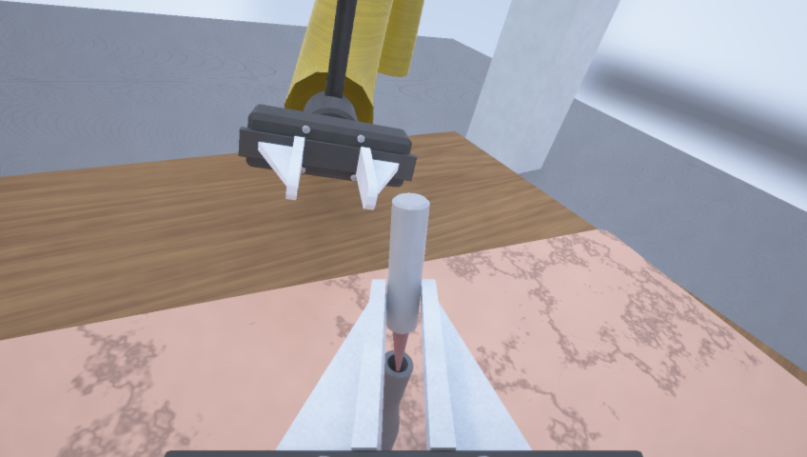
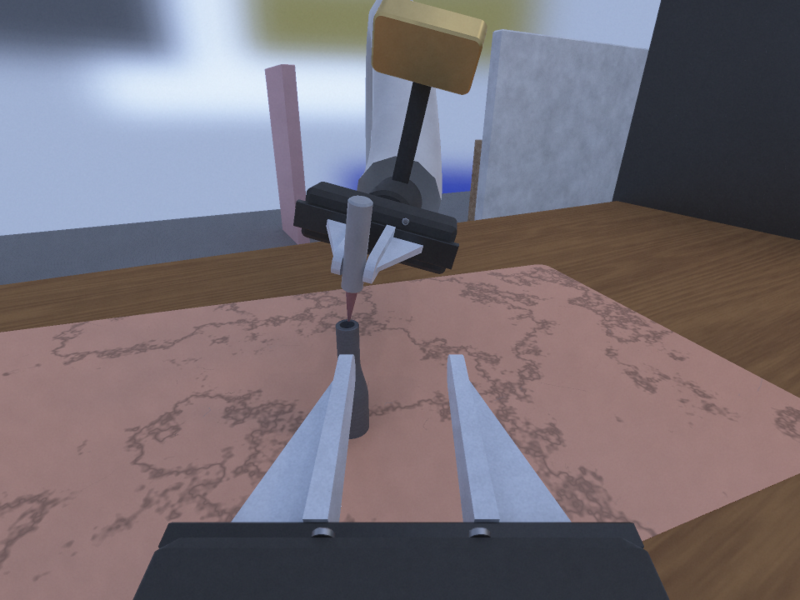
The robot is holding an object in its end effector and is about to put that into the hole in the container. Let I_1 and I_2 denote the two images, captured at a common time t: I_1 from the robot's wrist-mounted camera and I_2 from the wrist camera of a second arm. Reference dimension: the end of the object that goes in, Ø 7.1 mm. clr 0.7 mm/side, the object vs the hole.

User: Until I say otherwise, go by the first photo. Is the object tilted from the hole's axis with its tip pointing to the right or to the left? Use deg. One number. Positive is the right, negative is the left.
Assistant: 11
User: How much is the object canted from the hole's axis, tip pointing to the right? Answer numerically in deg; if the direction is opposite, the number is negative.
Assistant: 11
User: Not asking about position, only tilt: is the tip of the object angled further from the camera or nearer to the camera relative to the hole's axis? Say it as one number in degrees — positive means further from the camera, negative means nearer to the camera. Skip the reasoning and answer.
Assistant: -6
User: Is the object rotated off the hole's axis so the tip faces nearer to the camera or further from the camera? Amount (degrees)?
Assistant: 6 deg nearer
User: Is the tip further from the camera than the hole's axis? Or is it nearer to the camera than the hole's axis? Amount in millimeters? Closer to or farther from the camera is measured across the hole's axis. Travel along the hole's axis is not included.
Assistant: 3.4 mm nearer
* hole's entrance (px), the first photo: [397, 363]
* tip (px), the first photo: [397, 370]
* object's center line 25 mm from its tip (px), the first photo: [401, 320]
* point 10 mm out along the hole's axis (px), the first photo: [403, 347]
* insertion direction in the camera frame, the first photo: [-0.22, 0.79, 0.57]
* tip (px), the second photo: [348, 320]
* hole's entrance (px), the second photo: [347, 324]
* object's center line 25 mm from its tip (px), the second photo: [352, 285]
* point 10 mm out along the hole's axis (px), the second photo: [346, 308]
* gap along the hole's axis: 0.5 mm
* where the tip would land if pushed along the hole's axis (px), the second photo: [348, 321]
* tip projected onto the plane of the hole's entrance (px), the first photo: [397, 370]
